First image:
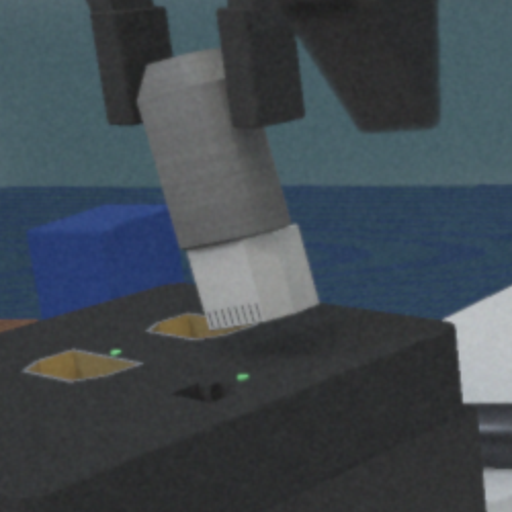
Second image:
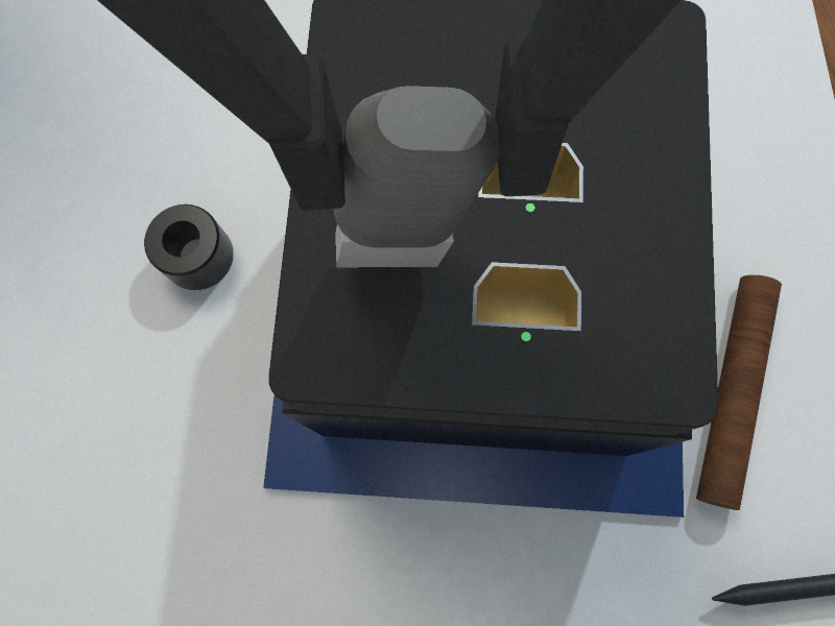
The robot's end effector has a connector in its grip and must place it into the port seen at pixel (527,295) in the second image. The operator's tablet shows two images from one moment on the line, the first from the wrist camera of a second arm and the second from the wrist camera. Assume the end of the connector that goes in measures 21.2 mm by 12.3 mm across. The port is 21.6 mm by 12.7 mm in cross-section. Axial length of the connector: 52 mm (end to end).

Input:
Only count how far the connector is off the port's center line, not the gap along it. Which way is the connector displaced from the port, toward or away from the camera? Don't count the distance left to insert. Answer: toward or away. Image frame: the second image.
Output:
away
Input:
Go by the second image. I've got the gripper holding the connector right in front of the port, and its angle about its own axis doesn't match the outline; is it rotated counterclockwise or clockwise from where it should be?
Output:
It's rotated 7° counterclockwise from where it should be.
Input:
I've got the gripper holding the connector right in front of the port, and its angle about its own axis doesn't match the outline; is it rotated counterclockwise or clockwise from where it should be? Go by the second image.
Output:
It's rotated 7° counterclockwise from where it should be.
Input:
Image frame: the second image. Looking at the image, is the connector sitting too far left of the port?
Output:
Yes
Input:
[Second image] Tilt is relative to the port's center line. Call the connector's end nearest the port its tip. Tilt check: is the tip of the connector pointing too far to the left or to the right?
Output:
left
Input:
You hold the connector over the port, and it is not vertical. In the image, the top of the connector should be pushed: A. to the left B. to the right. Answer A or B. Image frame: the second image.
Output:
A
